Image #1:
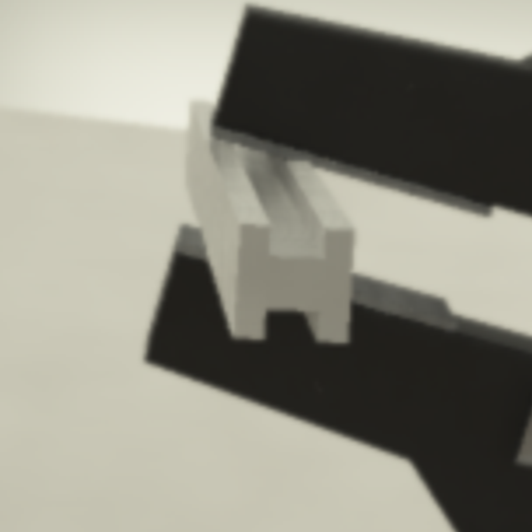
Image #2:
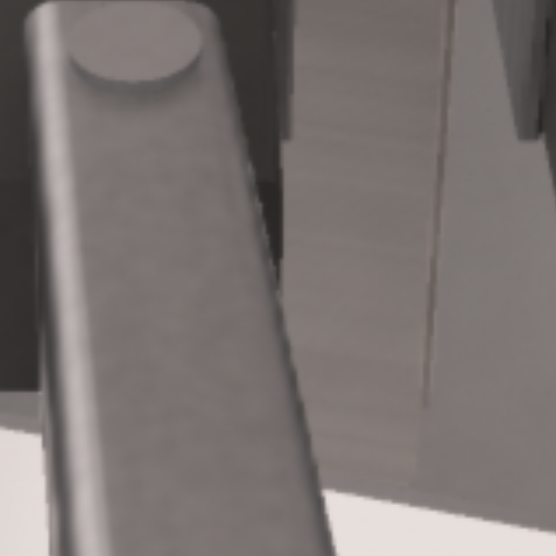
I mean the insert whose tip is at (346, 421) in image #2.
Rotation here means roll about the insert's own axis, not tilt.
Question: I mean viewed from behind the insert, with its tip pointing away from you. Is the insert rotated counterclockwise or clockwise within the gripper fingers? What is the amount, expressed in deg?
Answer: clockwise, 13°

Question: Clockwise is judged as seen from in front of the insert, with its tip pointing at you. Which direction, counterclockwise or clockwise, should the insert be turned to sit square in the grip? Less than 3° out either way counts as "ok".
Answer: clockwise

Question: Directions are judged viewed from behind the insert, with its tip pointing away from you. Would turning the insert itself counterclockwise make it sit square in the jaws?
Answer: yes
